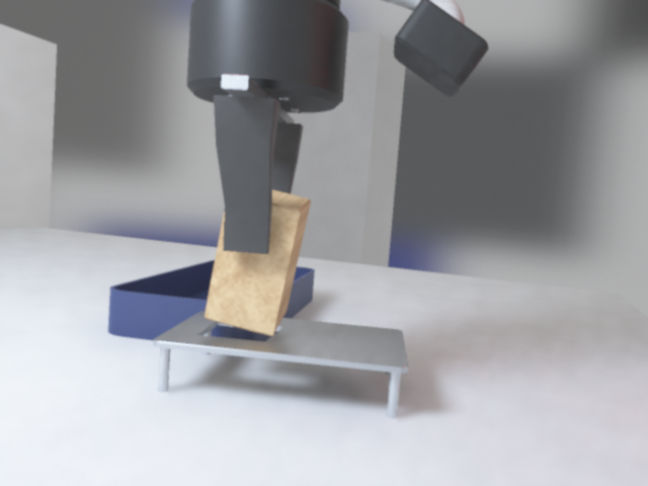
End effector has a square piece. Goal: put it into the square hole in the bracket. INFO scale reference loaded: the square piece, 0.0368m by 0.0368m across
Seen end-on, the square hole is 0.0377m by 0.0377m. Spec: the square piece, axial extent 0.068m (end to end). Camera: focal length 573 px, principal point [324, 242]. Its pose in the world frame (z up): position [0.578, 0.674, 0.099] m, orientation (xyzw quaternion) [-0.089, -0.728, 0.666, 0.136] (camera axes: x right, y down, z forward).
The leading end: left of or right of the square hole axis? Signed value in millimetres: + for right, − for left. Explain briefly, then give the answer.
Leading end at [247, 316], square hole at [242, 330]
Gap along the axis ≈ 7.0 mm
Pushed straight in, it lands at [246, 328]
Its miss has a component of 3.9 px right
Scale that way ≈ 1.86 px/mm
Offset = 3.9 / 1.86 = 2.1 mm
Answer: +2.1

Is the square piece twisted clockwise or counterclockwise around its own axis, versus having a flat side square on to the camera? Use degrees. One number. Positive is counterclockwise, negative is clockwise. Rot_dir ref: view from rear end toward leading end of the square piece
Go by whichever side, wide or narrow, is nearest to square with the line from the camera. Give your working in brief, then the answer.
Across its leading end, its midline runs from [216, 308] to [277, 324]
Square to the camera, that would run from [215, 310] to [278, 322]
So it's rolled about 10° clockwise
Answer: -10

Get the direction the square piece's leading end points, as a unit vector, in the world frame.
[0.08, -0.21, -0.97]

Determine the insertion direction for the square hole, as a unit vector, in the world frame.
[0.00, 0.00, -1.00]

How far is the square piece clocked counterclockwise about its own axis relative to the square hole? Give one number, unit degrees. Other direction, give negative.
0

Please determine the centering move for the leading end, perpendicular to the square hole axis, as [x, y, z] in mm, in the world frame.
[2.8, 3.6, 0.0]

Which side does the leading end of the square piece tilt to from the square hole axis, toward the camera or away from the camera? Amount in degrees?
11 deg away

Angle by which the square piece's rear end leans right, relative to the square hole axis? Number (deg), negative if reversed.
+7

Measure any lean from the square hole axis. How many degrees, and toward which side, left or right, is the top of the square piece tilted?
7 degrees, right
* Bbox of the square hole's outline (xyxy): [197, 319, 282, 342]
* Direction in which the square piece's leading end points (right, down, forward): [-0.22, 0.94, 0.24]
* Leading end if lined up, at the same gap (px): [243, 317]
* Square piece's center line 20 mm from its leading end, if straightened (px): [249, 279]
